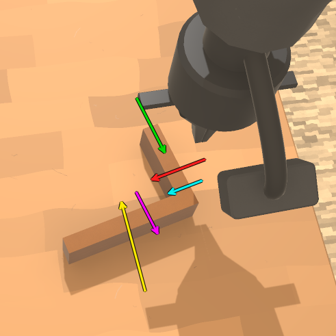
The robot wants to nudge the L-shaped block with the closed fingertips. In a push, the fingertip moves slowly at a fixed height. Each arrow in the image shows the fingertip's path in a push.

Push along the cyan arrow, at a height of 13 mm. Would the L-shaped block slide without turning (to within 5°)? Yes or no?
Yes
